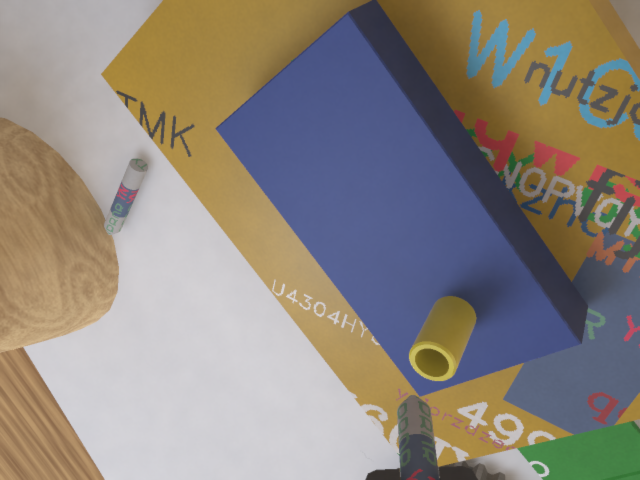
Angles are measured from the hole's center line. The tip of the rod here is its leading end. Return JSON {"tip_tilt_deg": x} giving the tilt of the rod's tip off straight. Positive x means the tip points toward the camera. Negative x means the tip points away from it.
{"tip_tilt_deg": -9}
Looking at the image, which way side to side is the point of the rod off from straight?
Left
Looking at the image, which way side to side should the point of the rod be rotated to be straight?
Right
